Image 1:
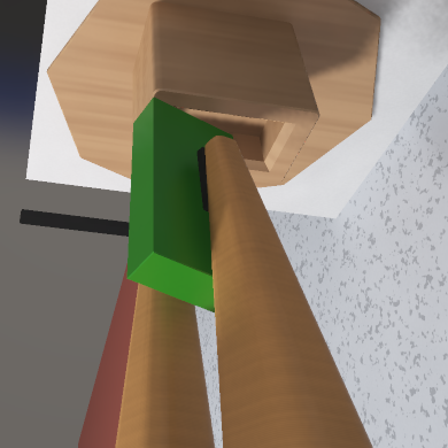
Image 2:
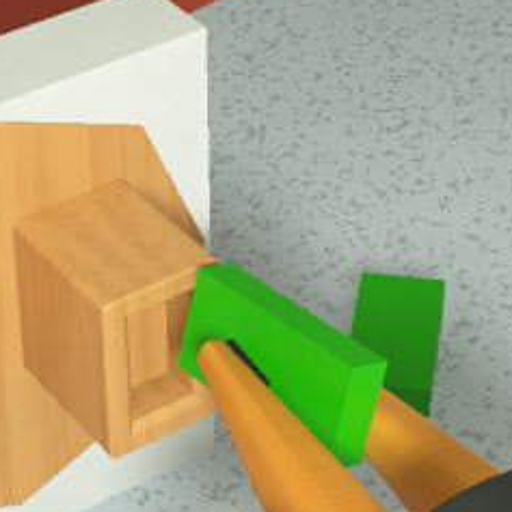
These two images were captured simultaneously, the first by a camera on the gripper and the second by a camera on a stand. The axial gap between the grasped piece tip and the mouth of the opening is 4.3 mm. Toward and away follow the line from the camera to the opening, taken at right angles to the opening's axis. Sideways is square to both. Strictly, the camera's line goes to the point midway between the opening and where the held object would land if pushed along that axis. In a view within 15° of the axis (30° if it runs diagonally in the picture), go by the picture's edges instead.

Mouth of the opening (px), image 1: (222, 140)
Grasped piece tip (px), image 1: (183, 128)
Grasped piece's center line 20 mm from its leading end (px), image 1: (186, 192)
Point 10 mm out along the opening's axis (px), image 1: (226, 172)
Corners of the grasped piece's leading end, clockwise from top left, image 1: (153, 96), (232, 134), (210, 158), (133, 122)
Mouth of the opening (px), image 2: (165, 361)
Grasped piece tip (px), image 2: (203, 314)
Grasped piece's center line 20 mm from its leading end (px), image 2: (273, 360)
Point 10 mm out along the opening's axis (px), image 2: (194, 388)
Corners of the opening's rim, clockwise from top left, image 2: (132, 321), (194, 294), (196, 398), (137, 426)
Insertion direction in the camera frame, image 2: [-0.53, -0.42, 0.73]
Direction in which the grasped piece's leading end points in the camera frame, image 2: [-0.61, -0.35, 0.71]
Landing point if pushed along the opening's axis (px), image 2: (191, 302)
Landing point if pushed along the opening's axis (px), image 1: (182, 115)
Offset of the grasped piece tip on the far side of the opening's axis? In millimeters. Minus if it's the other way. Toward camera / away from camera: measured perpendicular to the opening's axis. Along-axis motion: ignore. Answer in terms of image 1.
-10.0
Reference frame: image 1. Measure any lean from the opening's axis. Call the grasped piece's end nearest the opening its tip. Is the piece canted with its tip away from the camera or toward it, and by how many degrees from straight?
Tip away from the camera, 6.4°
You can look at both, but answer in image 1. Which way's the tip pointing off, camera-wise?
Away from the camera.
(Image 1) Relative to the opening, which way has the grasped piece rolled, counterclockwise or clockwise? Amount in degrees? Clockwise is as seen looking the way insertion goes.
19.0° clockwise
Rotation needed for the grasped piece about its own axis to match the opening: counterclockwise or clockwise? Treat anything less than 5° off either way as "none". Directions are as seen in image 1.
Counterclockwise
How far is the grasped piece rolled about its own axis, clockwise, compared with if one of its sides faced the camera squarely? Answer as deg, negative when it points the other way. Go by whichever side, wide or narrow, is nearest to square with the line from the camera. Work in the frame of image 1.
+35.7
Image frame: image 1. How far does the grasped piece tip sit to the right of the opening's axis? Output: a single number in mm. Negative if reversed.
-8.7
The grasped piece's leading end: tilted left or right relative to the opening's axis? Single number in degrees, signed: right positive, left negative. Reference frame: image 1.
+0.5
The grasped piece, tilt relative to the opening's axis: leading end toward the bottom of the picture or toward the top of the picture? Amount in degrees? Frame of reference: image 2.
6.3° down
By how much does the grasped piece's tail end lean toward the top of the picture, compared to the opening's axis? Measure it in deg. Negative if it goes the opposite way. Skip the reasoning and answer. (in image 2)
+6.3
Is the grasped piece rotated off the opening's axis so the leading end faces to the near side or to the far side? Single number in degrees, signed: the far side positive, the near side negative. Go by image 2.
-1.0
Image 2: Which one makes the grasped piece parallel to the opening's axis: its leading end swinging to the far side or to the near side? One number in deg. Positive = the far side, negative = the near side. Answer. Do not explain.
+1.0
